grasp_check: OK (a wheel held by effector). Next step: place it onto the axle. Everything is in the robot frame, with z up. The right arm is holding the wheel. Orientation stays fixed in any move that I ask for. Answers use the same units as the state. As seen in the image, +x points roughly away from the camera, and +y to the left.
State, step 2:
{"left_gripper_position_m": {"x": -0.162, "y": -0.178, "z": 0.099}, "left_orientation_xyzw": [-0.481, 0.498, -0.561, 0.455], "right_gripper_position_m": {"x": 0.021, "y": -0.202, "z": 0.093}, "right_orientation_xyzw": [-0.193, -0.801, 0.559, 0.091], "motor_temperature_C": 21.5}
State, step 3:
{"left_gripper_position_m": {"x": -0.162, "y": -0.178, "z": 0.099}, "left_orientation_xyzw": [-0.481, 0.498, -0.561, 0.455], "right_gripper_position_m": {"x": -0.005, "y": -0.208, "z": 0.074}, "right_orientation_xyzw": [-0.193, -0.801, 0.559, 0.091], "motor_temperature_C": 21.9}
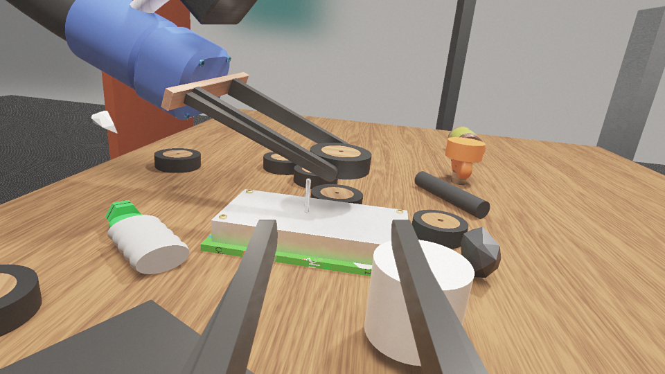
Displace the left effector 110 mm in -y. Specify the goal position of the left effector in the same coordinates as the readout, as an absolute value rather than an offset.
{"x": -0.162, "y": -0.288, "z": 0.099}

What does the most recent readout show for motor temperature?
21.9 C
